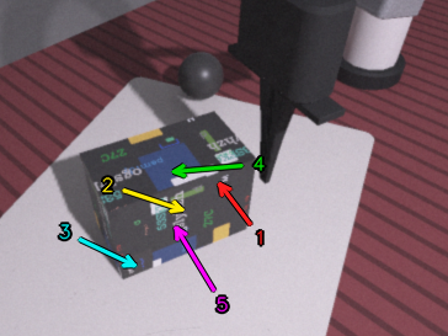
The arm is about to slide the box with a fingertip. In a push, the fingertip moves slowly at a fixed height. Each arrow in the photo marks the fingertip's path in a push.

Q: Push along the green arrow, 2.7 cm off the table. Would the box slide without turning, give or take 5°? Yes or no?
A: No
